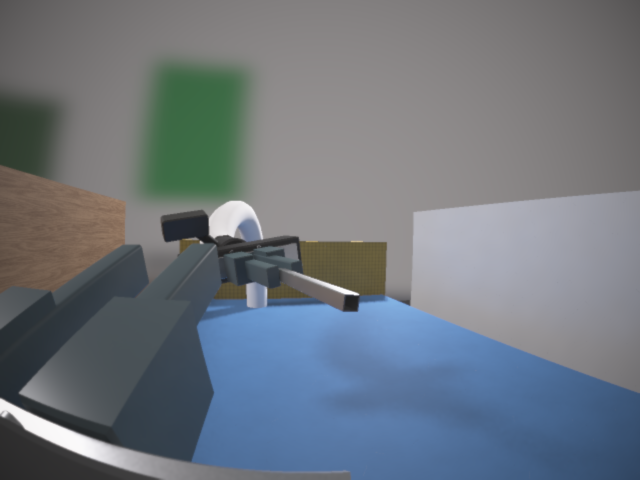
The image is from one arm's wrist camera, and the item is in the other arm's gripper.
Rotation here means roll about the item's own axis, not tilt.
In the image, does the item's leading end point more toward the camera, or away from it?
toward

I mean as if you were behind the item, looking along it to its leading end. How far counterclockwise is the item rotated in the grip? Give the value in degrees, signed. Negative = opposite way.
+15

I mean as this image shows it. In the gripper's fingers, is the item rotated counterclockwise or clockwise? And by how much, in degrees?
clockwise, 15°

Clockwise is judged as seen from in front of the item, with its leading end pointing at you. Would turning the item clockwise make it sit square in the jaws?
no
